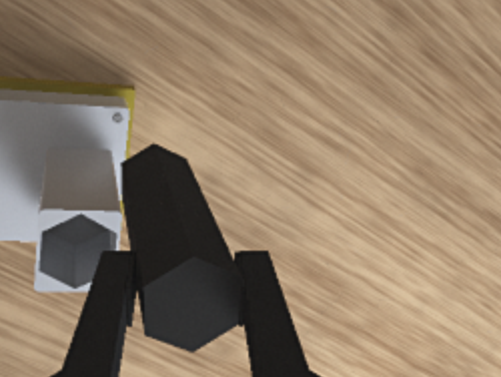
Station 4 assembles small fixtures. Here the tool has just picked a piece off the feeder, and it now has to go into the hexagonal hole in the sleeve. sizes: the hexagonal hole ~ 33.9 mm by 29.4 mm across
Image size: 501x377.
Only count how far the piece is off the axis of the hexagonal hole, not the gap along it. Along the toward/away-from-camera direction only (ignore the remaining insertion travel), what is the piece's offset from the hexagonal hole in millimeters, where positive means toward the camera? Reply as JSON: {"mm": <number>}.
{"mm": 27.3}

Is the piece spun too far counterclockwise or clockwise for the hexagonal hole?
Counterclockwise

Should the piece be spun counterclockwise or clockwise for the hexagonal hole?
Clockwise

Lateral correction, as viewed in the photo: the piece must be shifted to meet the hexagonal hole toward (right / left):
Left

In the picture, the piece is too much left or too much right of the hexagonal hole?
Too much right
